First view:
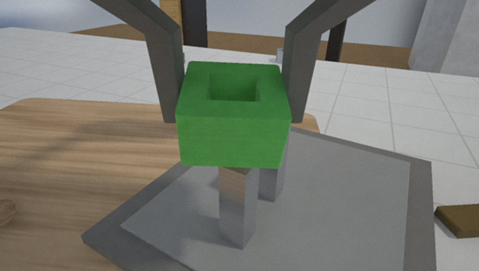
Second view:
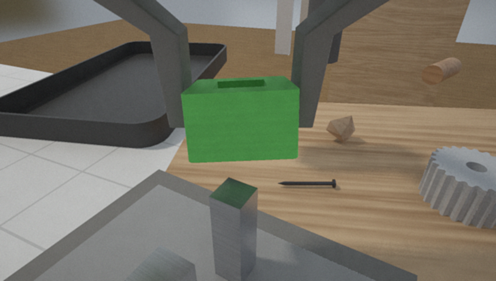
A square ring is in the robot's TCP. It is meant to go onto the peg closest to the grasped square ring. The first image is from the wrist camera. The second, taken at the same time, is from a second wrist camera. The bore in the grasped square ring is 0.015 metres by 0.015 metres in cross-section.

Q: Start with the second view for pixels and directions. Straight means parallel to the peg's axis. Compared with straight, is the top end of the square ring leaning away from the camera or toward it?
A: Away
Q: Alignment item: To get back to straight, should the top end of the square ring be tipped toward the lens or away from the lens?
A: The top end should be tipped 12° toward the lens.
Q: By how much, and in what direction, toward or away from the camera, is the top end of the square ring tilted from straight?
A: 12° away from the camera
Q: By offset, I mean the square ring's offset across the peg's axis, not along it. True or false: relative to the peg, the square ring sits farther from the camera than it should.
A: True
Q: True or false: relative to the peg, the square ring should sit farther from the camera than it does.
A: False
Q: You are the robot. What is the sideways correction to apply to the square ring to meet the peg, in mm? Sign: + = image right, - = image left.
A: -3.2 mm
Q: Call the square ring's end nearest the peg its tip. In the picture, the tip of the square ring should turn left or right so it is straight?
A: left
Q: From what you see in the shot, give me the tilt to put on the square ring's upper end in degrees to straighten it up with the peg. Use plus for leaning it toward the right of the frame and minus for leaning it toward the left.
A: 2°
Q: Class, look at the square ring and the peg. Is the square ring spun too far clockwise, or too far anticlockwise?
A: anticlockwise
